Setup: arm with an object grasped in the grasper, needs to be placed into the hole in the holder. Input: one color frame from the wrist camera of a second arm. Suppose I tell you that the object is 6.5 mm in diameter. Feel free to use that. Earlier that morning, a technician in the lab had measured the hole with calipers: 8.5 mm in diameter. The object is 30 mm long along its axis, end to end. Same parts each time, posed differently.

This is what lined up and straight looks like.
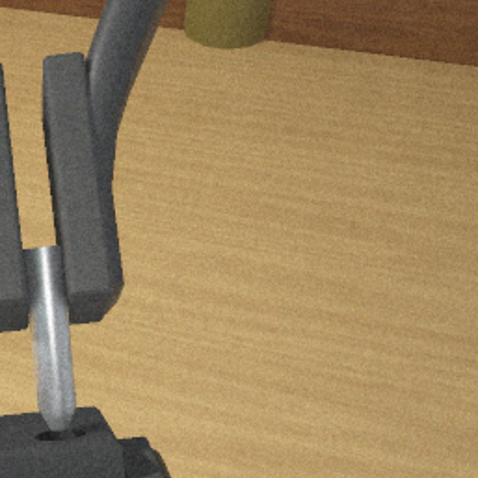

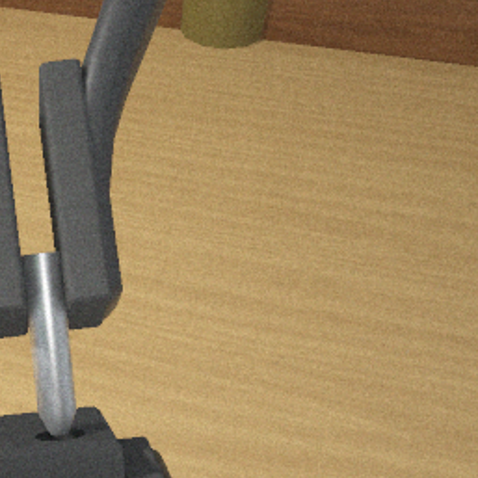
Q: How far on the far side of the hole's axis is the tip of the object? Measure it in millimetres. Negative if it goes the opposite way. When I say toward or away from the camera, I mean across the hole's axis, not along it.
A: 0.3

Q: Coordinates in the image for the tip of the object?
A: (59, 433)

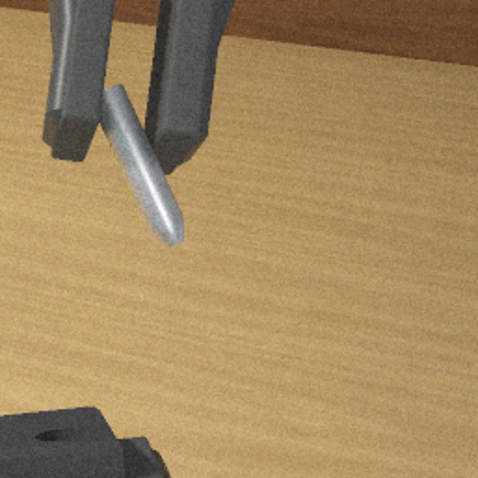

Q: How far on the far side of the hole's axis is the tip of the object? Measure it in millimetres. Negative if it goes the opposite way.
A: 22.1

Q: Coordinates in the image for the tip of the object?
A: (176, 244)

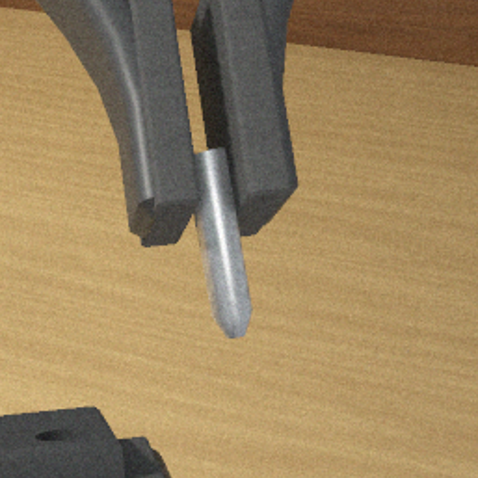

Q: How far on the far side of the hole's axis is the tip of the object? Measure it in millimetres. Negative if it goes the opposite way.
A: 6.2

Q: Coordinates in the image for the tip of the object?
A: (236, 336)

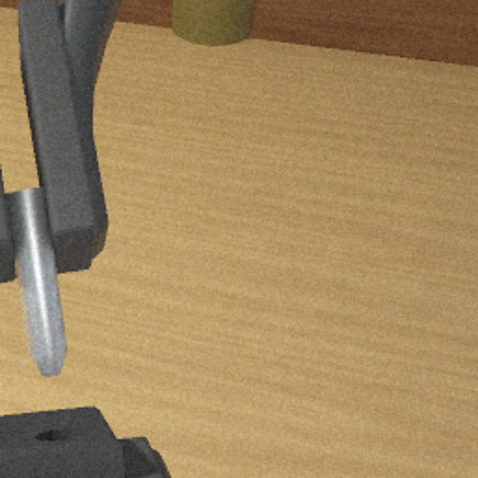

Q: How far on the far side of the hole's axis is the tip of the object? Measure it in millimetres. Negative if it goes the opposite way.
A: 0.3

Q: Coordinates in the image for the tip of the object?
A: (51, 375)

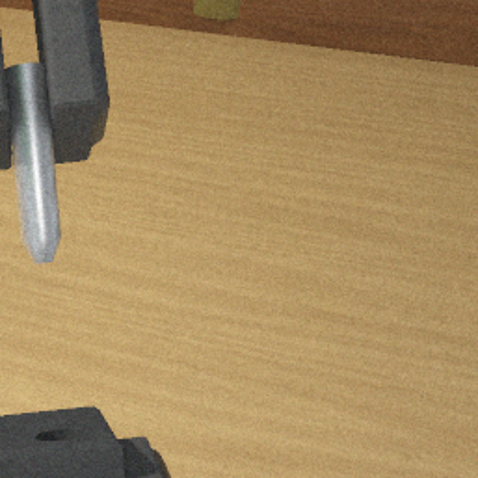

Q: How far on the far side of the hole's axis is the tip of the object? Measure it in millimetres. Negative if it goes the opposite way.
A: -0.1

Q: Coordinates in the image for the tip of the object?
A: (43, 262)

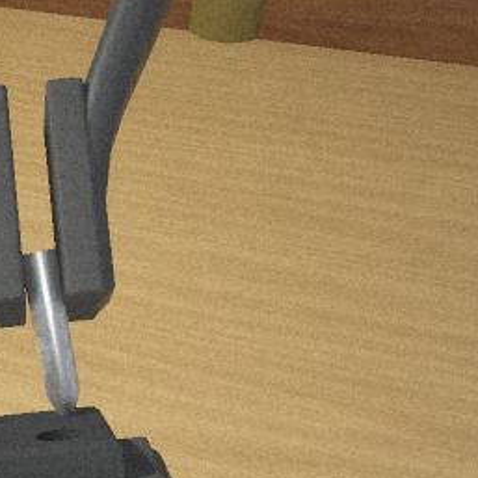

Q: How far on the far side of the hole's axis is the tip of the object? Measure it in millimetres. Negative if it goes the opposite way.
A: 15.3

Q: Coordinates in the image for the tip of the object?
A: (66, 413)

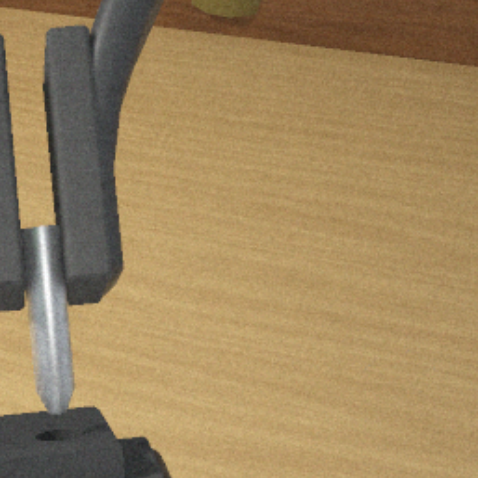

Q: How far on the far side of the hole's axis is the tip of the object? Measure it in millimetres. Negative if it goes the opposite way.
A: -1.6

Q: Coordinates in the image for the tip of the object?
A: (57, 411)
